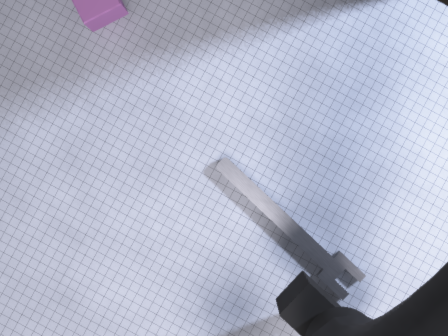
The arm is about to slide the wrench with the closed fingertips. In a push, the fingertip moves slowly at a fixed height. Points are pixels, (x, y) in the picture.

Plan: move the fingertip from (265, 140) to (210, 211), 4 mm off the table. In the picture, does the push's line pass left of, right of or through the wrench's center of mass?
Left of it

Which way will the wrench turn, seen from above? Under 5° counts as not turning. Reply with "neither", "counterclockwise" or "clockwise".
counterclockwise
